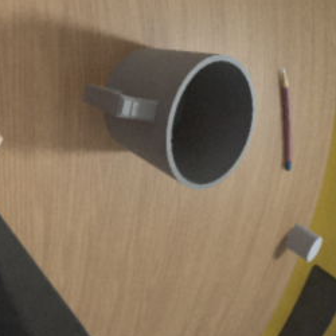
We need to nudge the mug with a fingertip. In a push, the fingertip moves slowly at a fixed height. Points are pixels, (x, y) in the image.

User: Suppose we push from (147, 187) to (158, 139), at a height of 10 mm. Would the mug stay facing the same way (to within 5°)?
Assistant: No.

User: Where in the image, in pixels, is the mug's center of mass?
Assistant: (166, 108)

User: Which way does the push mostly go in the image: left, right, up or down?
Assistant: up
